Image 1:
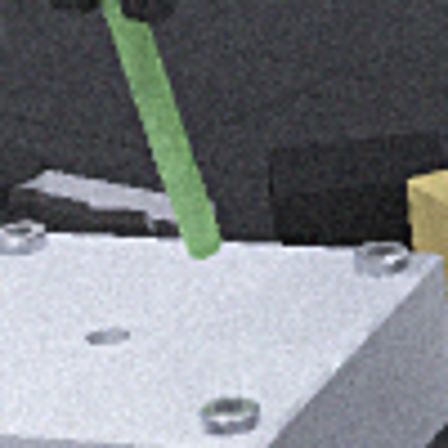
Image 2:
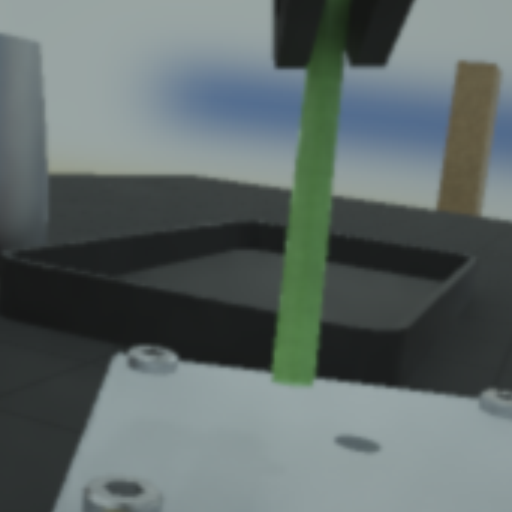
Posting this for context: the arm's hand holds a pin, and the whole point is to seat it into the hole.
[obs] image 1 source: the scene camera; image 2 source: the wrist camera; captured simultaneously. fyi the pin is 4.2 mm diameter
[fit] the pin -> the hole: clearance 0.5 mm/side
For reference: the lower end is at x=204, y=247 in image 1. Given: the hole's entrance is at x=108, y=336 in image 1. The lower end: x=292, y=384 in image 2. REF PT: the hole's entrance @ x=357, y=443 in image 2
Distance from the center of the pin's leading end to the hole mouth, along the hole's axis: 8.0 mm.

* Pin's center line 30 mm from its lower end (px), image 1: x=135, y=44
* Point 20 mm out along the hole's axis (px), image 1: x=88, y=171
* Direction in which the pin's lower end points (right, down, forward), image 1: [0.27, 0.79, 0.56]
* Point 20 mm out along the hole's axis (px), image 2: x=382, y=263
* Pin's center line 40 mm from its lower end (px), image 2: x=329, y=23
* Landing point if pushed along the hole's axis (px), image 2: x=281, y=462
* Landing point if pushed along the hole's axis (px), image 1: x=211, y=312
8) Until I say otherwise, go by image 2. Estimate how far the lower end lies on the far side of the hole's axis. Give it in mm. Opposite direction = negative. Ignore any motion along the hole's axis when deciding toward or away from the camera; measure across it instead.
-10.3
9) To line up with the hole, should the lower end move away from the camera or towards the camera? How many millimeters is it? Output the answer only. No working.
Away, 10.3 mm
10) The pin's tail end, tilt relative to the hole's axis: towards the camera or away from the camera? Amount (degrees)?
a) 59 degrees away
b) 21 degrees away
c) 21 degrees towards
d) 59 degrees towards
b
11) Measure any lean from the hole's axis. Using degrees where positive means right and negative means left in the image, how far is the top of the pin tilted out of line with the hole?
-3°
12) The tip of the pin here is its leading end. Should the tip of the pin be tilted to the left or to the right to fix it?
The tip should be tilted to the left.
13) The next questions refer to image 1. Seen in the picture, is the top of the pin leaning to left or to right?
left
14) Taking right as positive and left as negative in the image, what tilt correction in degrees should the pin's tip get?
-10°
